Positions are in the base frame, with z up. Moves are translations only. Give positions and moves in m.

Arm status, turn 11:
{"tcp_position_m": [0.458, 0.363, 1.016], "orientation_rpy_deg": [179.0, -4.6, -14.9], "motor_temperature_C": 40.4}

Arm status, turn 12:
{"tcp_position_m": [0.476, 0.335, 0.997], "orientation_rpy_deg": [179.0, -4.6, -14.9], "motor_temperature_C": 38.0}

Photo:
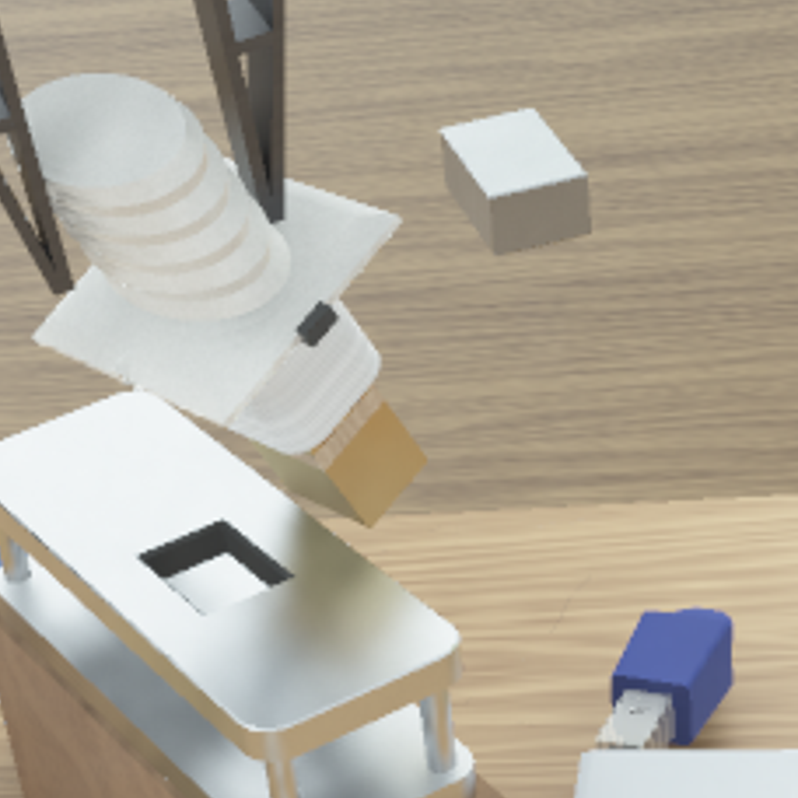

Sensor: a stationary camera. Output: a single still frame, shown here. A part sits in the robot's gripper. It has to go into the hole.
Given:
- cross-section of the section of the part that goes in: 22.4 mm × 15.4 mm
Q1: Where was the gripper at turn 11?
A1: [0.458, 0.363, 1.016]
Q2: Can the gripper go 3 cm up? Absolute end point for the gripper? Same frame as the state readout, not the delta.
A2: [0.476, 0.335, 1.027]
